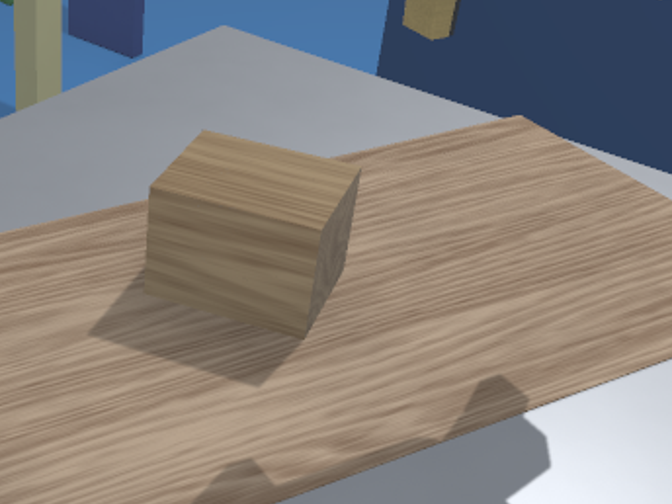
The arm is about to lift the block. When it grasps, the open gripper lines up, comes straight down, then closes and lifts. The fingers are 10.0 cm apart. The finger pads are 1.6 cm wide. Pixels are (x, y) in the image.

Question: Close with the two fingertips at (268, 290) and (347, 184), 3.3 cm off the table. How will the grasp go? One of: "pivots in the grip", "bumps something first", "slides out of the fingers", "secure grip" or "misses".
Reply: secure grip
